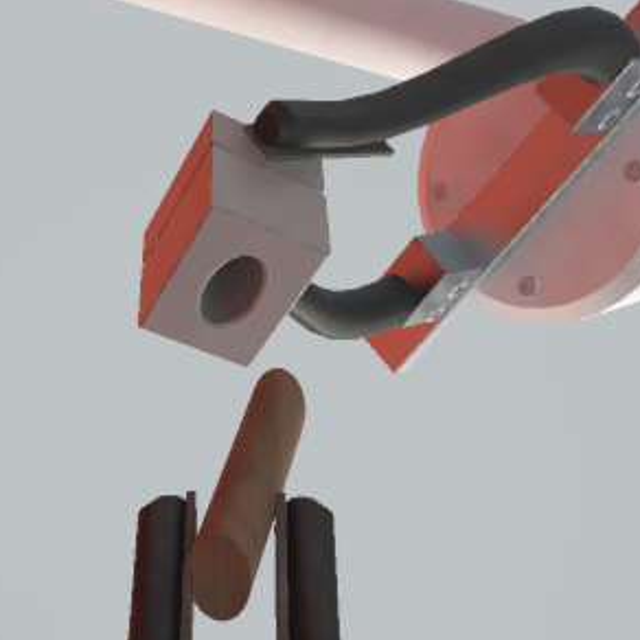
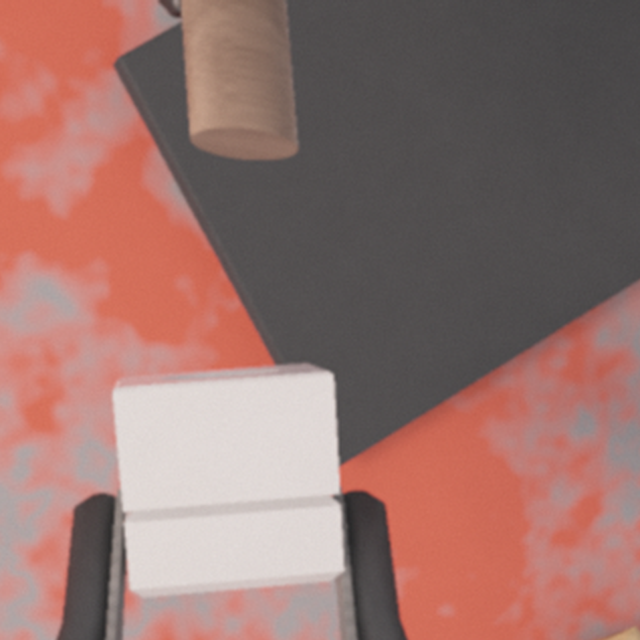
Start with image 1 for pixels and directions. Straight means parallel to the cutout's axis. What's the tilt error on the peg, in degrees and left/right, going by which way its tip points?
14° right
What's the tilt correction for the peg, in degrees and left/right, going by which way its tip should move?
14° left
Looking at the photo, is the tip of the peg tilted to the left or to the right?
To the right.
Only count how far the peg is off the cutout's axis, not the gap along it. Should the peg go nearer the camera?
No
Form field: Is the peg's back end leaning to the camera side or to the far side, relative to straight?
The back end leans 9° to the camera side.
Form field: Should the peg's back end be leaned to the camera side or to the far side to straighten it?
The back end should be leaned 9° to the far side.
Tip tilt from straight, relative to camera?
9° away from the camera.
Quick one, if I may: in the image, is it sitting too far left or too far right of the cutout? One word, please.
right
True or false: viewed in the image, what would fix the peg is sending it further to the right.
False
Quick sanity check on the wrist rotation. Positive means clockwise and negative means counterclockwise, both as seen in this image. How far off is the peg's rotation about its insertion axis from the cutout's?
-27°
